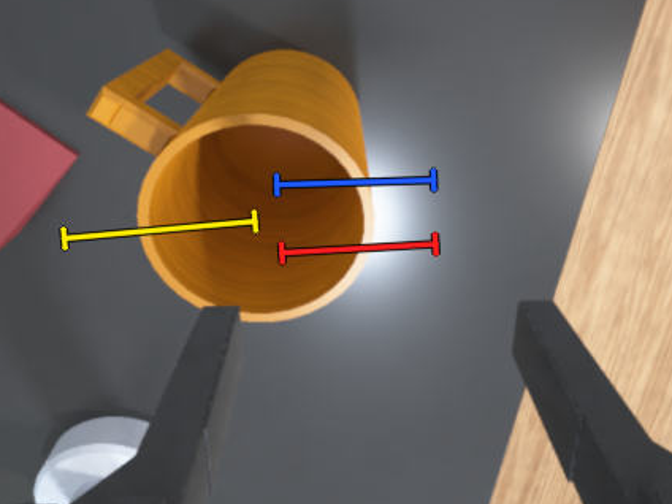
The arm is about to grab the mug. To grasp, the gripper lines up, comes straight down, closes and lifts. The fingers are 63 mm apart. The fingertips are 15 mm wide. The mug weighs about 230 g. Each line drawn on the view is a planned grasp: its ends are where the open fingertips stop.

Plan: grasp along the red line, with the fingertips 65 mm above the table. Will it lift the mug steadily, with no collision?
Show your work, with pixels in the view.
Open fingertips: (281, 252) and (435, 244)
Way in: a finger hits the mug at (272, 310).
Answer: No
